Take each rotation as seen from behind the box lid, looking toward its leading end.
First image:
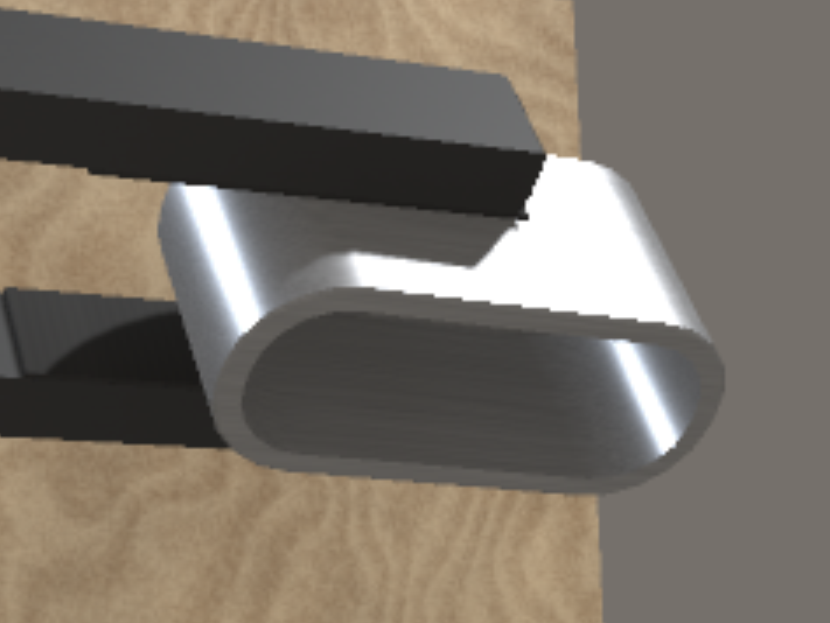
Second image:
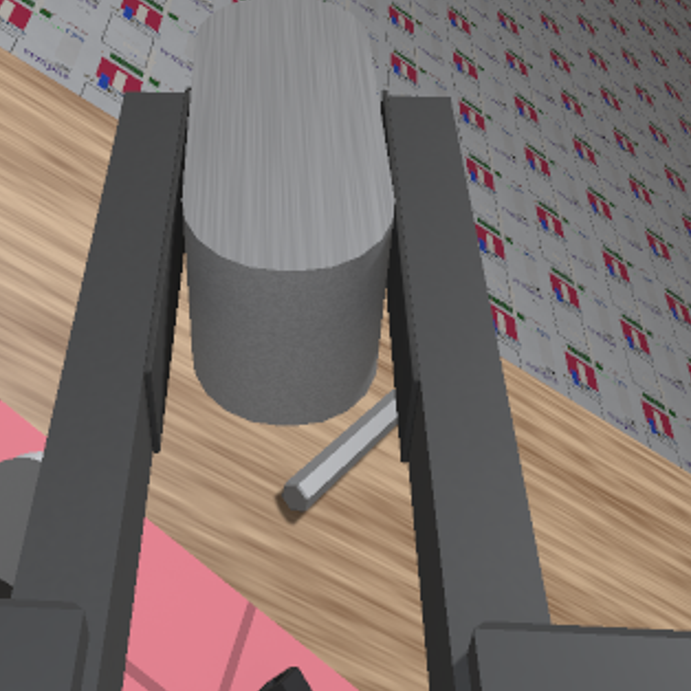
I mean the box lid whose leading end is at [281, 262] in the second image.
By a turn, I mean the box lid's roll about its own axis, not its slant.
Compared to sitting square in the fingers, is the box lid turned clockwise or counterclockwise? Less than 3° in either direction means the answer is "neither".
neither
